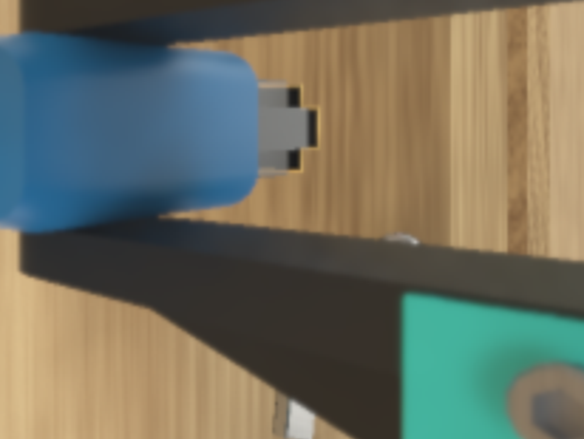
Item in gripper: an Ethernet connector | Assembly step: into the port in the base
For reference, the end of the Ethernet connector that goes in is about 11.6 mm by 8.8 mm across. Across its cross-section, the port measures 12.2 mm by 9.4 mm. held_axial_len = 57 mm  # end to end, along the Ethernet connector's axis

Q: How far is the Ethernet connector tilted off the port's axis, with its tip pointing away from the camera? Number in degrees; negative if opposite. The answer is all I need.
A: -3
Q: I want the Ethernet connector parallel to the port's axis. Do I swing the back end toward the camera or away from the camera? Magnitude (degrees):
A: Toward, 3°
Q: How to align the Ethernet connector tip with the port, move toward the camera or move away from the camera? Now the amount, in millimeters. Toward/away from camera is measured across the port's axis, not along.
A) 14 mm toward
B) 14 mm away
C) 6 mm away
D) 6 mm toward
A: C
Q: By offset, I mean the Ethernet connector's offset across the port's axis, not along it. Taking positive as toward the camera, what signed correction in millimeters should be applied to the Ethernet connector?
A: -6 mm
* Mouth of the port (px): (273, 128)
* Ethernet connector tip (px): (260, 128)
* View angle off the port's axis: 19°
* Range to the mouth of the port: 15.2 cm
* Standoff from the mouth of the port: 23 mm
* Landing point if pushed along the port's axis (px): (321, 128)
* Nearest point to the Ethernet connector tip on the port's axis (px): (208, 128)
